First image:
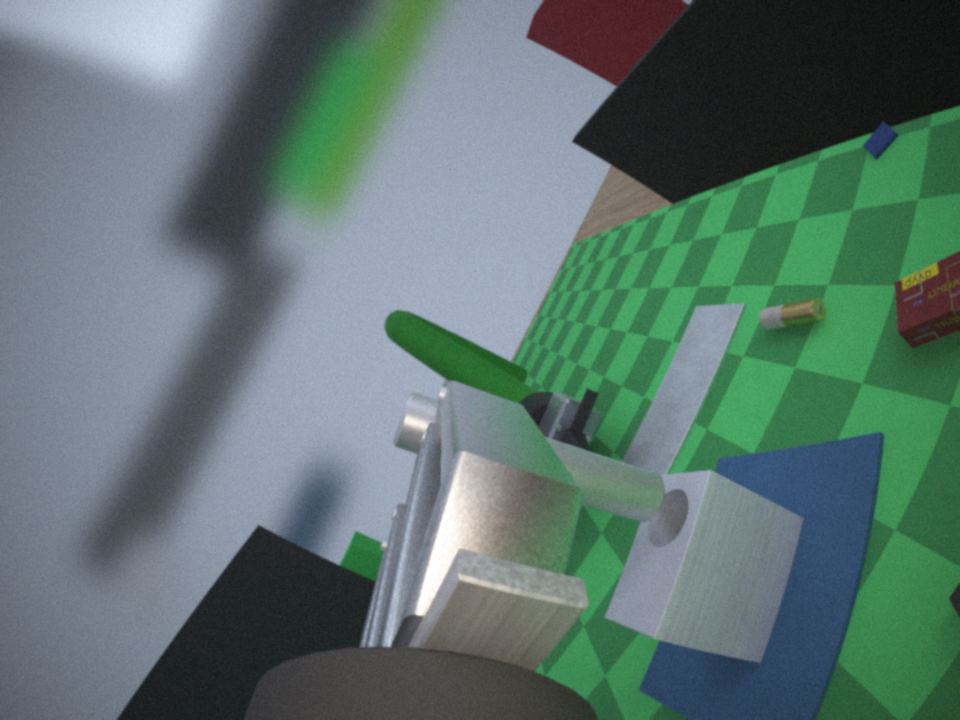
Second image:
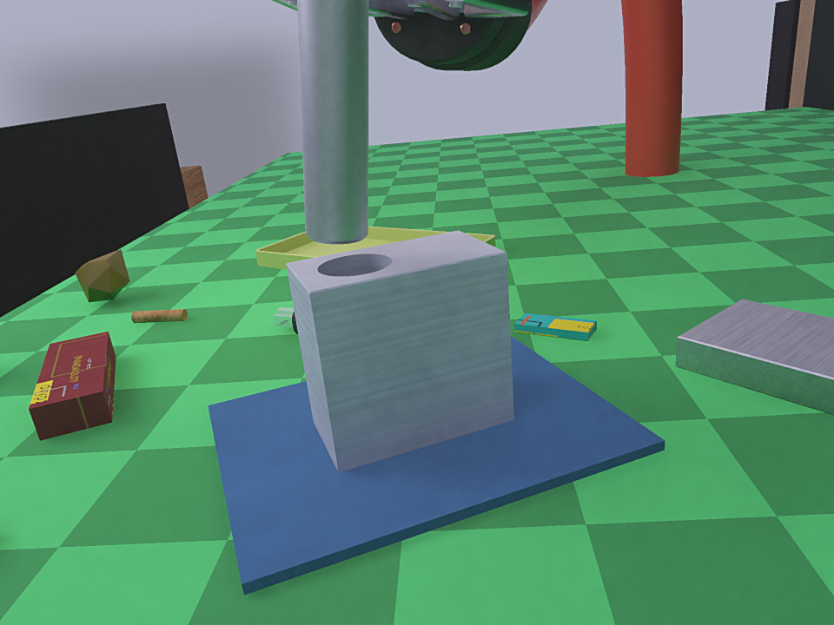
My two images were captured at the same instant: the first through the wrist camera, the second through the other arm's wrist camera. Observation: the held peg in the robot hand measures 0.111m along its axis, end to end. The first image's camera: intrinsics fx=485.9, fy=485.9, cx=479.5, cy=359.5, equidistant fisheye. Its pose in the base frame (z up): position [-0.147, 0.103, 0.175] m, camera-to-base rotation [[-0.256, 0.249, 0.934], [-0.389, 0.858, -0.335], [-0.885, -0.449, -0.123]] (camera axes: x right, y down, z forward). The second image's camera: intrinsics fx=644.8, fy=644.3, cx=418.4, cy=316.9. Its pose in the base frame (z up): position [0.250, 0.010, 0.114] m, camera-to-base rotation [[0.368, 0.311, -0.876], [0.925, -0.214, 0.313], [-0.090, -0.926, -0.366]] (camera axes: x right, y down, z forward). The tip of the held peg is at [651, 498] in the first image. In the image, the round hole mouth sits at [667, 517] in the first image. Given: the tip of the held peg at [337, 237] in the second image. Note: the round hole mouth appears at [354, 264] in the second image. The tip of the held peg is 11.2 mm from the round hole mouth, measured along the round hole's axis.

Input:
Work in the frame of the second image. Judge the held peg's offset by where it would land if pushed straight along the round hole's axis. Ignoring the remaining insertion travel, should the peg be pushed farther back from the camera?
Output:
Yes.
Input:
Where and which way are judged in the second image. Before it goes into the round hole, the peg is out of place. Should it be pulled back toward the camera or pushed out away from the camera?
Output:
Pushed out
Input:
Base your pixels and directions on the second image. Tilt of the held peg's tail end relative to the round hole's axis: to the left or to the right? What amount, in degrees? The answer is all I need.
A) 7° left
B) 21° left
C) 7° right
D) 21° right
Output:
C
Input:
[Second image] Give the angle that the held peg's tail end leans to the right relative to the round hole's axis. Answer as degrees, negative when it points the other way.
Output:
+7
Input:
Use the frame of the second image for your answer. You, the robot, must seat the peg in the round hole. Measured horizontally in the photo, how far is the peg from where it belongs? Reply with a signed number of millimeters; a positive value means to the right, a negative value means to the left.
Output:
-5 mm
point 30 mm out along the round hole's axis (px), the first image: [614, 494]
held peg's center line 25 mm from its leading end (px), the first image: [603, 483]
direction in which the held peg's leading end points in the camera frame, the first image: [0.93, 0.34, 0.12]
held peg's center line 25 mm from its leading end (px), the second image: [335, 165]
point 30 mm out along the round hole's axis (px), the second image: [343, 181]
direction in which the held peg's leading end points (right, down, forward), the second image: [-0.03, 0.93, 0.36]
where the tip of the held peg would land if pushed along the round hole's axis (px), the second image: [341, 267]
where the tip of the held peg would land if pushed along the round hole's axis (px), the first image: [670, 506]
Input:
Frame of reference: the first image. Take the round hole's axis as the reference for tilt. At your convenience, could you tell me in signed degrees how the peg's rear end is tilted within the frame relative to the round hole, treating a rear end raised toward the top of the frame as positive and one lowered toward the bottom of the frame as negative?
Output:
-7°
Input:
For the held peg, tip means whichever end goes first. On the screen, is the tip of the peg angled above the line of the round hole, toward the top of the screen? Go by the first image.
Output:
Yes
